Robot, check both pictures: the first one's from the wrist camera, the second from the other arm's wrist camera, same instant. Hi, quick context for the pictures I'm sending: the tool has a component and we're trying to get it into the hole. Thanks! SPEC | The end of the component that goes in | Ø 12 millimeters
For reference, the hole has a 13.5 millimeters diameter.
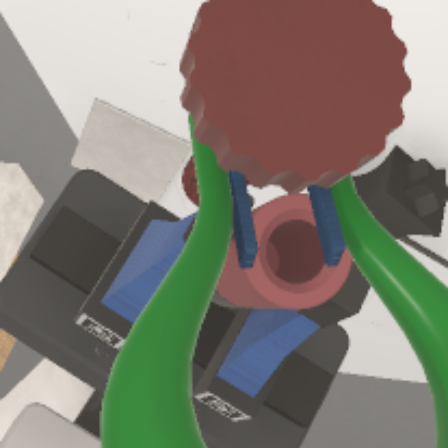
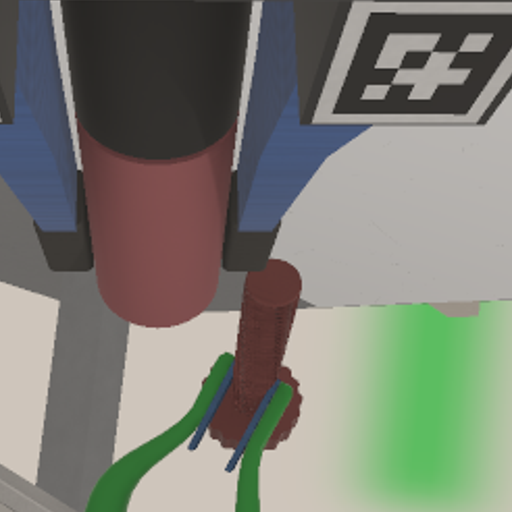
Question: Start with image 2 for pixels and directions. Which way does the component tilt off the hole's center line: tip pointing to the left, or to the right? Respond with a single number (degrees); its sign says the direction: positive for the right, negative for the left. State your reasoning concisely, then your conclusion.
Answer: Tip at (273, 281)
50 mm back along its center line: (253, 382)
If it were straight, that would be at (247, 391)
The difference has a component of 5.7 px to the right
At about 3.76 px/mm, that's 5.7 / 3.76 = 1.5 mm
Its tail end leans asin(1.5 / 50) = 2° that way, so its tip points to the left
Final answer: -2
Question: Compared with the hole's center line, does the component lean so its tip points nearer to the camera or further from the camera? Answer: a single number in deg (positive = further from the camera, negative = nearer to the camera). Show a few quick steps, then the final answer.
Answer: Tip at (273, 281)
50 mm back along its center line: (253, 382)
If it were straight, that would be at (247, 391)
The difference has a component of 9.9 px further from the camera
At about 3.3 px/mm, that's 9.9 / 3.3 = 3.0 mm
Its tail end leans asin(3.0 / 50) = 3° that way, so its tip points nearer to the camera
Final answer: -3
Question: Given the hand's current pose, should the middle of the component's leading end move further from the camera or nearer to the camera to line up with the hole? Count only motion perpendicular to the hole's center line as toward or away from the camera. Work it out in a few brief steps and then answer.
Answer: Image 2: tip at (273, 281), hole at (157, 277)
Image 1: tip at (210, 181), hole at (299, 250)
Let g be the gap along the axis, d the offset away from image 2's camera, and s the offset to the right in image 2
s ≈ 23.3 mm
In image 2 it looks 0.7 mm out along the axis: 0.59 g - 0.8 d + 0.11 s = 0.7
In image 1 it looks -14.7 mm out along the axis: 0.29 g + 0.56 d - 0.78 s = -14.7
Solving: g = 3.1 mm, d = 4.6 mm
Final answer: nearer
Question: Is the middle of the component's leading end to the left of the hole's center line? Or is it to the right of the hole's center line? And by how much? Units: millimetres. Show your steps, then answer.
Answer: Tip at (273, 281), hole at (157, 277)
Gap along the axis ≈ 3.3 mm
Pushed straight in, it lands at (276, 271)
Its miss has a component of 116.8 px to the right
Scale that way ≈ 5.02 px/mm
Offset = 116.8 / 5.02 = 23.3 mm
Final answer: right, 23.3 mm
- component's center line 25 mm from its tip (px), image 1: (234, 151)
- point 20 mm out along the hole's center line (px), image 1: (329, 244)
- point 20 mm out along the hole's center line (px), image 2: (157, 330)
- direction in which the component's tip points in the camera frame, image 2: [-0.02, -0.38, -0.92]
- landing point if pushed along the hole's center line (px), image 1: (207, 184)
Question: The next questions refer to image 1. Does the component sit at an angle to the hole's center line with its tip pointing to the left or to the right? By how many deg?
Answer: 0°
